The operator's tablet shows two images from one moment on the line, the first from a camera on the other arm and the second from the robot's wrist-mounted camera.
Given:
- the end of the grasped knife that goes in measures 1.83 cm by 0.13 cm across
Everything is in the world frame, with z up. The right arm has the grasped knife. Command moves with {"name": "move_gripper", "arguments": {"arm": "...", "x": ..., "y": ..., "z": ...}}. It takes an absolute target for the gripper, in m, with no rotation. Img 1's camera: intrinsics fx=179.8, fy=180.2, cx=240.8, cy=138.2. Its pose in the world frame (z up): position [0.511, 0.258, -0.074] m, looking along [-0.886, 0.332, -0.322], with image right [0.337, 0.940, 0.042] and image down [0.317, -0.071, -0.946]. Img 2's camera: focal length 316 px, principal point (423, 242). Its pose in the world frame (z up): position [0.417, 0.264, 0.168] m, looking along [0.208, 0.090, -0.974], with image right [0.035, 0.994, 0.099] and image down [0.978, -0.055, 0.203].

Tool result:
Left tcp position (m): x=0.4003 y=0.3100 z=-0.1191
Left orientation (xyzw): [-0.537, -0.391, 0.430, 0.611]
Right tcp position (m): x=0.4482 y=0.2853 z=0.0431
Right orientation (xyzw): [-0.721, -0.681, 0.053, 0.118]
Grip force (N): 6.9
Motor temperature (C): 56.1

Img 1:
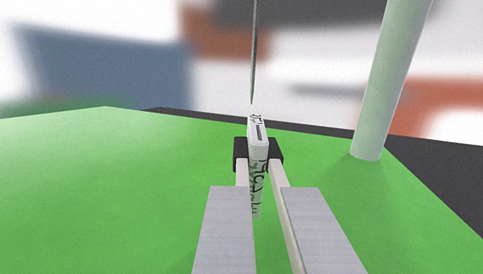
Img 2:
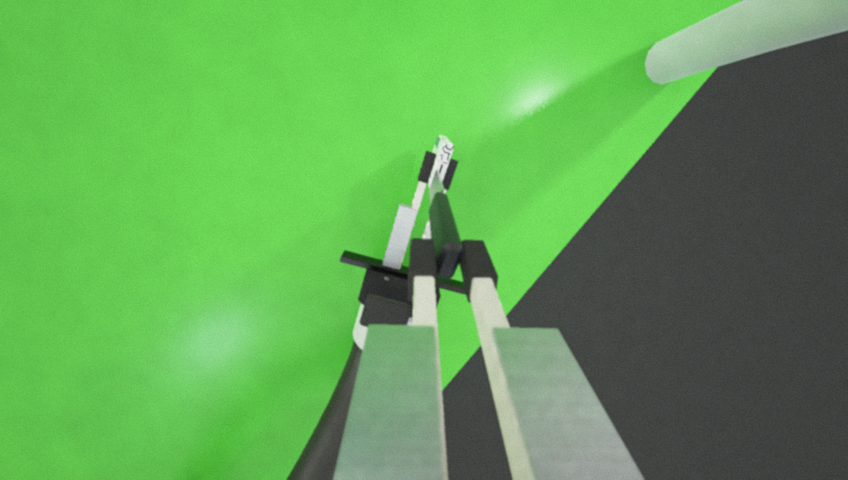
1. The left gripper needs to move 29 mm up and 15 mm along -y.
{"name": "move_gripper", "arguments": {"arm": "left", "x": 0.4003, "y": 0.2950, "z": -0.0901}}
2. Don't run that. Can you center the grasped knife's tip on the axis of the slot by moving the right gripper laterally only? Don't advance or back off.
{"name": "move_gripper", "arguments": {"arm": "right", "x": 0.4501, "y": 0.2908, "z": 0.0432}}
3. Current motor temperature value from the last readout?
56.1 C
